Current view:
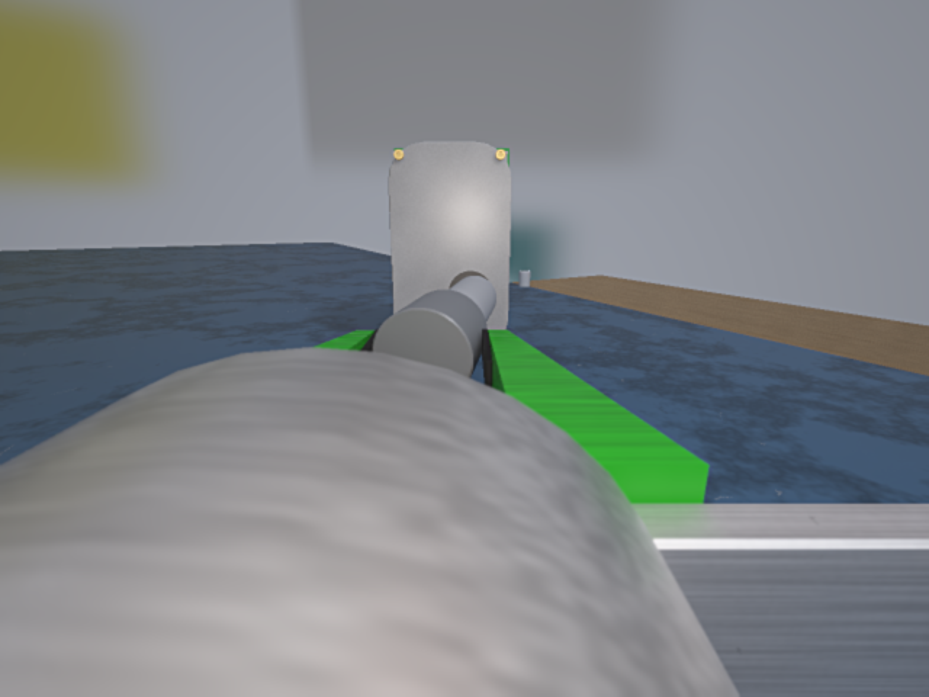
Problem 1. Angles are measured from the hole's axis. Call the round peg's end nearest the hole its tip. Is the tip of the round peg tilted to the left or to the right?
The tip is tilted to the right.

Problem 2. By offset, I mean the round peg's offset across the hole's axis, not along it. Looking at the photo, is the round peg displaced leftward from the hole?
No

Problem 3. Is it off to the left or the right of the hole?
right
